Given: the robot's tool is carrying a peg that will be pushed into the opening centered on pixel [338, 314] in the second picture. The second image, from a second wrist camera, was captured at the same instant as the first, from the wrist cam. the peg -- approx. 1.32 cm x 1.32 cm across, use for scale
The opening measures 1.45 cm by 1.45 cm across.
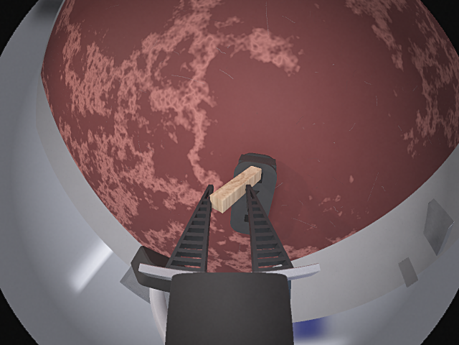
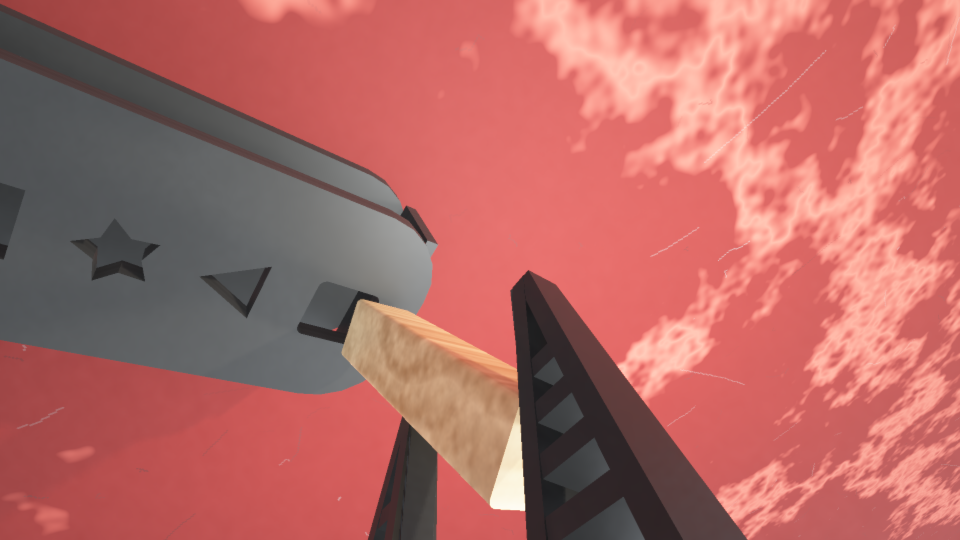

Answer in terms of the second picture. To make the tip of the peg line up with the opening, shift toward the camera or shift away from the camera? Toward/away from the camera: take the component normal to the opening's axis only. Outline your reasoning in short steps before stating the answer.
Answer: The second picture: tip at [377, 333], opening at [338, 314]
The first picture: tip at [255, 172], opening at [256, 177]
Let g be the gap along the axis, d the offset away from the second picture's camera, and s the offset to the right in the second picture
s ≈ 6.9 mm
In the second picture it looks 6.3 mm out along the axis: 0.59 g + 0.81 d - 0.04 s = 6.3
In the first picture it looks -4.5 mm out along the axis: 0.47 g - 0.59 d - 0.65 s = -4.5
Solving: g = 5.3 mm, d = 4.3 mm
=> toward

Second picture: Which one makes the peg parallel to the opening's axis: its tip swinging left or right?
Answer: right

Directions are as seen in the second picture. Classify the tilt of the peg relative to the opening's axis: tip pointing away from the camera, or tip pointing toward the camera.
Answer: away

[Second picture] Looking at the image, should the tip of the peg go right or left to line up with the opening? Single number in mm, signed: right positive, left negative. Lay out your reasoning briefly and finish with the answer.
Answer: Tip at [377, 333], opening at [338, 314]
Gap along the axis ≈ 5.3 mm
Pushed straight in, it lands at [372, 319]
Its miss has a component of 30.9 px right
Scale that way ≈ 4.5 px/mm
Offset = 30.9 / 4.5 = 6.9 mm
=> -6.9

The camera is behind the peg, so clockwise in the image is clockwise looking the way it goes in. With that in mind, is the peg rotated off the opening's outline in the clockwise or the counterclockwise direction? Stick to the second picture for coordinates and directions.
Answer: It's rotated off in the counterclockwise direction.

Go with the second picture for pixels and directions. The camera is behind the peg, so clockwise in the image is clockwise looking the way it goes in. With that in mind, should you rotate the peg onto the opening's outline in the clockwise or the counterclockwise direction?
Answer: Rotate it in the clockwise direction.
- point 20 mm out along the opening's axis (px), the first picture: [254, 186]
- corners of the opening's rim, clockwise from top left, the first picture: [250, 170], [263, 172], [261, 183], [249, 181]
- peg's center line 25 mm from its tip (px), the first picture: [243, 182]
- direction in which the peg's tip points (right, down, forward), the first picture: [0.60, -0.39, 0.70]
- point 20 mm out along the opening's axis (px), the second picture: [353, 373]
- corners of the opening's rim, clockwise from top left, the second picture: [322, 279], [381, 297], [353, 346], [294, 332]
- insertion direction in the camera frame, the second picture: [-0.36, -0.50, 0.79]
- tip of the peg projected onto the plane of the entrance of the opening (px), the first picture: [256, 170]

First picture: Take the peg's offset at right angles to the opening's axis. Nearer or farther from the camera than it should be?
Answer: nearer

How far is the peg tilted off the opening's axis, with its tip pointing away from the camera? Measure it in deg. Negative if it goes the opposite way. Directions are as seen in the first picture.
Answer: -5

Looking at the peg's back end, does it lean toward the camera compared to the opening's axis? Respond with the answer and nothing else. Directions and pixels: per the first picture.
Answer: no
